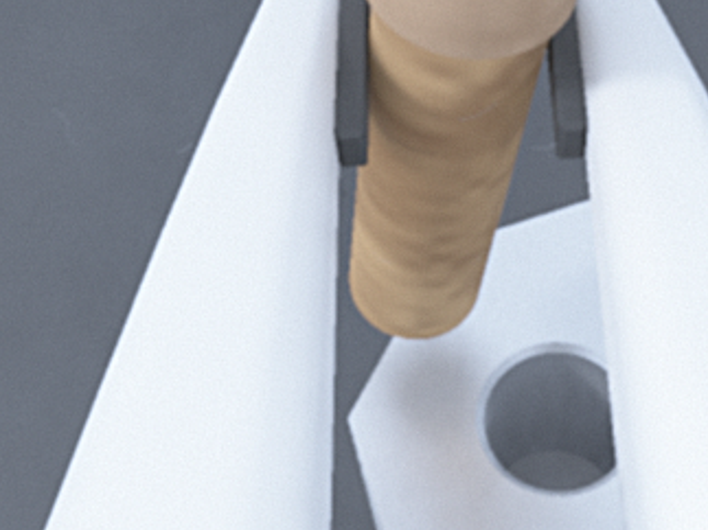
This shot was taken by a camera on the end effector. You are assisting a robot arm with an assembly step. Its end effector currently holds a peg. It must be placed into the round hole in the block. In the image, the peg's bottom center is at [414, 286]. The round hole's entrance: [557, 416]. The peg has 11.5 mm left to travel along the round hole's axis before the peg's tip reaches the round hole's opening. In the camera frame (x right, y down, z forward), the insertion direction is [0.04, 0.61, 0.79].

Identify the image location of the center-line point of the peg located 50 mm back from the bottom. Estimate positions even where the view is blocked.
[460, 24]
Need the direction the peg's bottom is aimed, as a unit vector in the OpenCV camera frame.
[-0.11, 0.55, 0.83]
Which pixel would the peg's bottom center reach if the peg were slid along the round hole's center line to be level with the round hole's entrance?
[420, 333]
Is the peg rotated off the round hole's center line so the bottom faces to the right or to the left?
left
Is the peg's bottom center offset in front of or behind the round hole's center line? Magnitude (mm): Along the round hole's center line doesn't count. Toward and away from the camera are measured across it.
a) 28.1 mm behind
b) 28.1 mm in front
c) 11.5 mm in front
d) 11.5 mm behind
d
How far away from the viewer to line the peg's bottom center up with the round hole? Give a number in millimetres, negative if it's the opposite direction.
-11.5
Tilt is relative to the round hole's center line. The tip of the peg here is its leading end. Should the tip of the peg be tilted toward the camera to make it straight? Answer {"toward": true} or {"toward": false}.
{"toward": true}
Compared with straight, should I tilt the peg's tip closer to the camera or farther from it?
Closer to the camera.
